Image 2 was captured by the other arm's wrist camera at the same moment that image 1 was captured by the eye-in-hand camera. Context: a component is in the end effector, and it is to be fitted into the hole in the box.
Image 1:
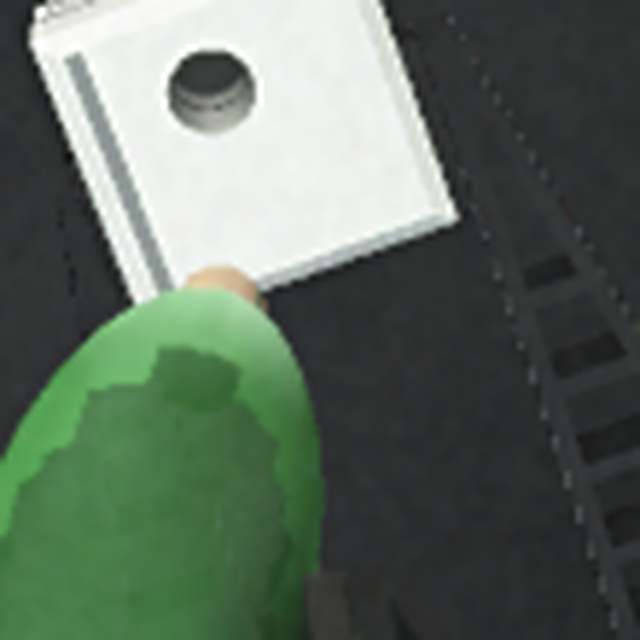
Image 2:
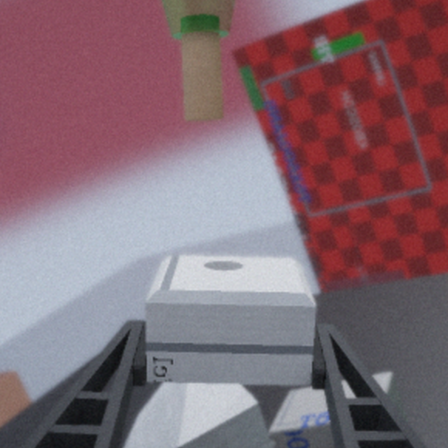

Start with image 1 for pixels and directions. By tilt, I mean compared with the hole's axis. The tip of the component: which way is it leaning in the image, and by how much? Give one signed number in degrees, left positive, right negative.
-6°

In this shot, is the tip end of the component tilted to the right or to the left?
It's tilted to the right.

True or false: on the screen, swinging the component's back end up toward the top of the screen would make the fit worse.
True

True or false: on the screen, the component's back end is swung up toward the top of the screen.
True

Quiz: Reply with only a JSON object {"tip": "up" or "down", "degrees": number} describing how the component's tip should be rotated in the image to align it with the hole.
{"tip": "up", "degrees": 5}

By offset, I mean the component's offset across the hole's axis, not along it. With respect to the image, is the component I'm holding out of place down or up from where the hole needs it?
down

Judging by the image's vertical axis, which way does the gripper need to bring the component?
Up
